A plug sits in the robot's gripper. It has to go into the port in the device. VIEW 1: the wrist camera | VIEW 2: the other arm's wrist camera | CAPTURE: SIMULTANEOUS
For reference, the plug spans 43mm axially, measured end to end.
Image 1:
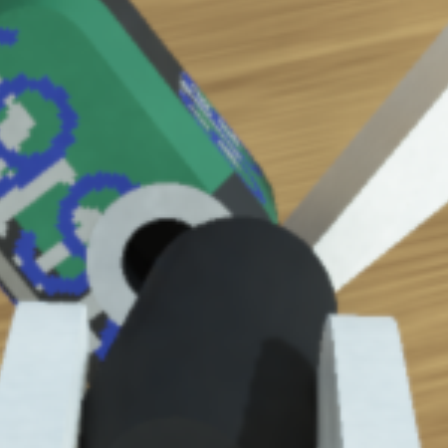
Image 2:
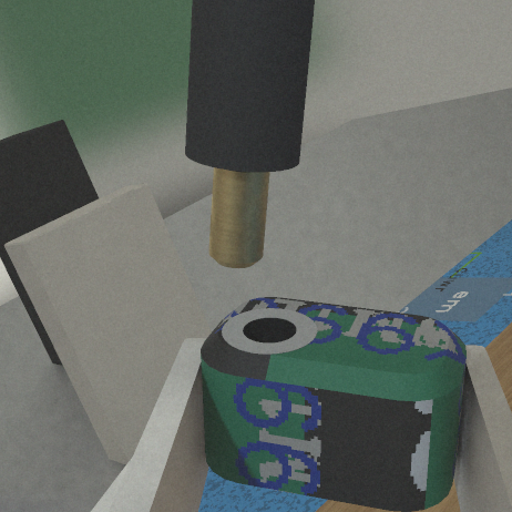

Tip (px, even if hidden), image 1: (254, 268)
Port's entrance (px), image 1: (166, 262)
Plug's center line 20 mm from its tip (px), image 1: (225, 354)
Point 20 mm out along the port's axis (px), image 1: (159, 347)
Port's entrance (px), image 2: (269, 330)
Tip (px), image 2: (235, 261)
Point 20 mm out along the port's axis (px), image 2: (267, 159)
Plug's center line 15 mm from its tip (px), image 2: (245, 116)
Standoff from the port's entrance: 10.8 mm
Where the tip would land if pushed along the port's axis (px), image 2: (237, 353)
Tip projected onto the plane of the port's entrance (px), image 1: (251, 228)
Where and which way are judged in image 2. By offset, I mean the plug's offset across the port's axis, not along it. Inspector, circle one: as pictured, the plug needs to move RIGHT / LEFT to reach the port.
Right
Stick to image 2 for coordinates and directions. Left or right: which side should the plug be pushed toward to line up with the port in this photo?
right
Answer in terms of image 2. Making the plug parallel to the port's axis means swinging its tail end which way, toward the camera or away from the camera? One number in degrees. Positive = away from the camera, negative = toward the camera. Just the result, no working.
-2.0
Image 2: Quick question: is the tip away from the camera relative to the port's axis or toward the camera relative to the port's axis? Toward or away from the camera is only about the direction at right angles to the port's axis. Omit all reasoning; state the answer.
Toward
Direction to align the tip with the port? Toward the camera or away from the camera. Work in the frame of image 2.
Away
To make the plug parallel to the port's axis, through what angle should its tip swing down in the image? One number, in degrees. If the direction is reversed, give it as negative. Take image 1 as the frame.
-1.1
